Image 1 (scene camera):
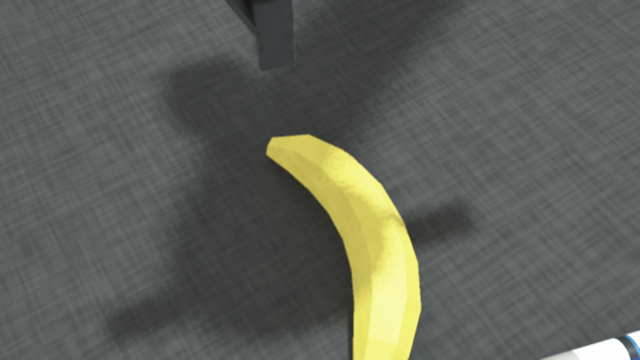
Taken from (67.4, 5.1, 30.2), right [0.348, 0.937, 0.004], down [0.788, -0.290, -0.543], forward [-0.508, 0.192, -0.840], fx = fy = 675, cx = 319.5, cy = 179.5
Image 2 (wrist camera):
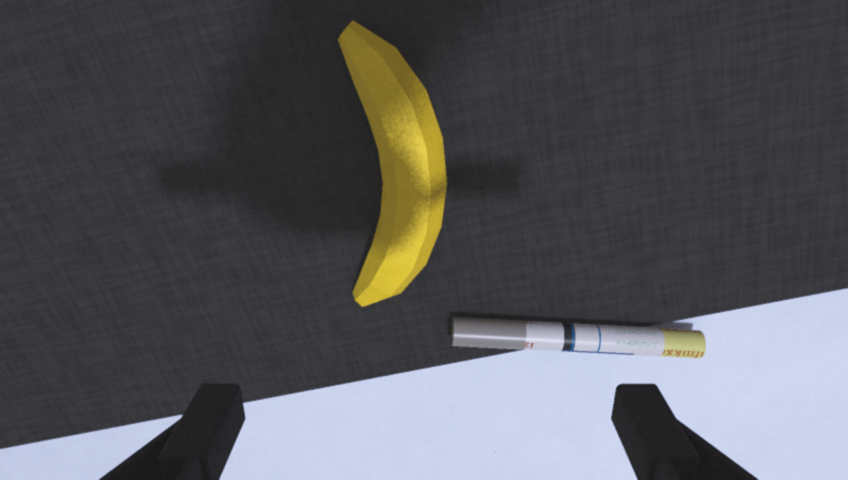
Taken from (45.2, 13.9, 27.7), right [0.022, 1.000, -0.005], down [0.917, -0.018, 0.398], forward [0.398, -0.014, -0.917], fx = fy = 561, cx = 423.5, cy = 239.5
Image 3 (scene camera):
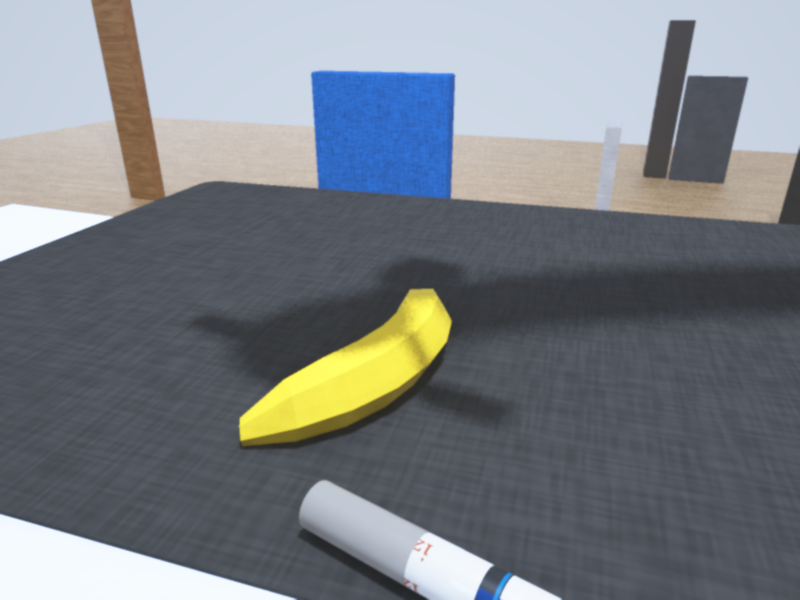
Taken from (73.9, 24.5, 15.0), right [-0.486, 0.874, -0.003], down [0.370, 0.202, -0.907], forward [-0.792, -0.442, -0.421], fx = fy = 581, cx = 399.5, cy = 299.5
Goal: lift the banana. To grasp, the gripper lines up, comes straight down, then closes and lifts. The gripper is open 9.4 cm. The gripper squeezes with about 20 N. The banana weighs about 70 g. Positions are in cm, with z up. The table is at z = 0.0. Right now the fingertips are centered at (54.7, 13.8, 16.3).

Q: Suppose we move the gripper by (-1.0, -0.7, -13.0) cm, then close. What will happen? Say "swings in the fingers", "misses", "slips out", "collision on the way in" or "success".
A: misses
